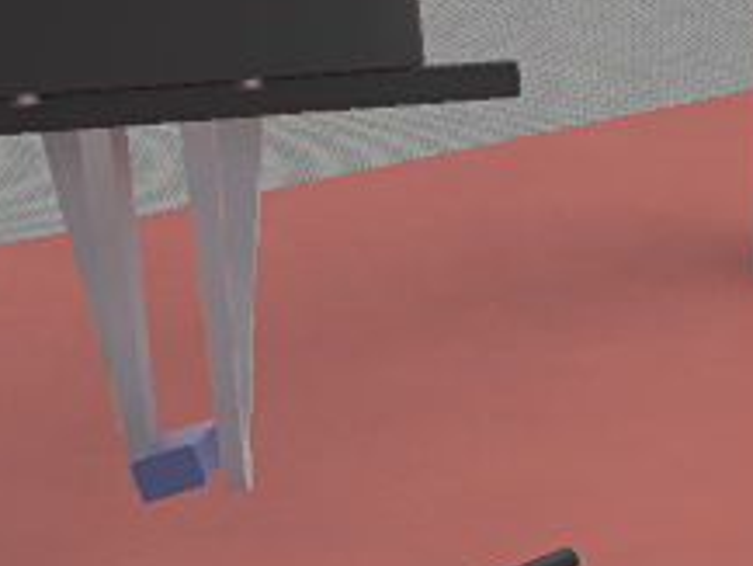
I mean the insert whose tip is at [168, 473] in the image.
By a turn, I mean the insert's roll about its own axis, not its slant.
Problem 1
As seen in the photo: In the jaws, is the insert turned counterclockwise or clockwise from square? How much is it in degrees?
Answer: 13 degrees counterclockwise
